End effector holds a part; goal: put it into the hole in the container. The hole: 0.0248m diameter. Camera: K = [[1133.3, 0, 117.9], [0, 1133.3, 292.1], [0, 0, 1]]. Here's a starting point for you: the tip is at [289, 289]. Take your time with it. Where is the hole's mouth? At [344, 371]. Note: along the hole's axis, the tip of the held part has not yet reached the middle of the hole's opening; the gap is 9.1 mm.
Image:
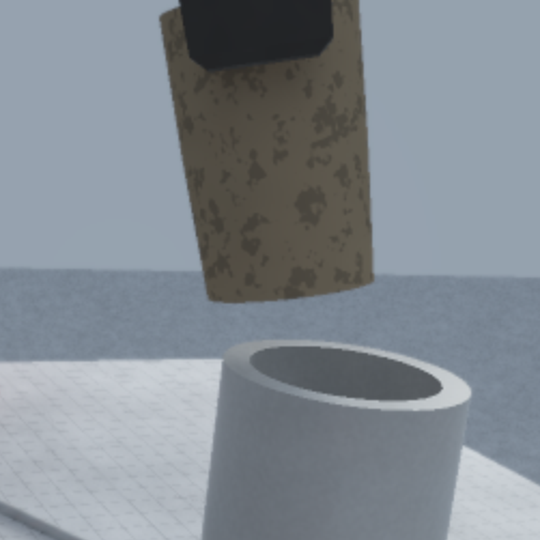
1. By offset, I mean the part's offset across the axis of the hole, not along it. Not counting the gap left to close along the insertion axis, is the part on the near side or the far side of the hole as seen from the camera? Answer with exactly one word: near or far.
far
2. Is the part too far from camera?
Yes
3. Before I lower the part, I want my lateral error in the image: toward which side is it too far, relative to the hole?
The left.
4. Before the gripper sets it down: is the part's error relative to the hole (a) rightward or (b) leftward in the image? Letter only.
b
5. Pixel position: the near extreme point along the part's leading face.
[284, 299]
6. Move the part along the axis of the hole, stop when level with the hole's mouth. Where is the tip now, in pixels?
[281, 355]
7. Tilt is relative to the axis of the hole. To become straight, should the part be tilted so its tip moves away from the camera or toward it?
It should be tilted so its tip moves away from the camera.
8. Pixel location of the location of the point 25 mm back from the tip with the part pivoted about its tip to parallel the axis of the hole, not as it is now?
[314, 99]
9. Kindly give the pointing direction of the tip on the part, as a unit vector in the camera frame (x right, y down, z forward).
[0.13, 0.99, 0.10]
